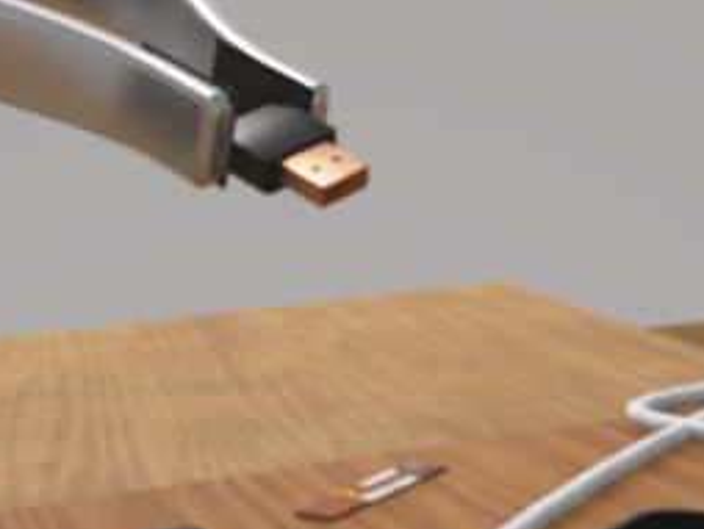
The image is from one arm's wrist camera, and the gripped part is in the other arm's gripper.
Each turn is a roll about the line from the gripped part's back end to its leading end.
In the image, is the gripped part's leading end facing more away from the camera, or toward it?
toward
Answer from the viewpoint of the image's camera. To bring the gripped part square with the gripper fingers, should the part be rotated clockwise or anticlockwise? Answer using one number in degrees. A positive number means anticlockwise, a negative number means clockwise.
-14
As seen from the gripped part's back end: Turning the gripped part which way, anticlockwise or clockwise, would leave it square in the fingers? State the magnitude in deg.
anticlockwise, 14 degrees
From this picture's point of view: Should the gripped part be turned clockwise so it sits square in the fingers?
yes
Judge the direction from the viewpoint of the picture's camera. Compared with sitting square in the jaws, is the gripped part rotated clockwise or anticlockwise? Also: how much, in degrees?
anticlockwise, 14 degrees
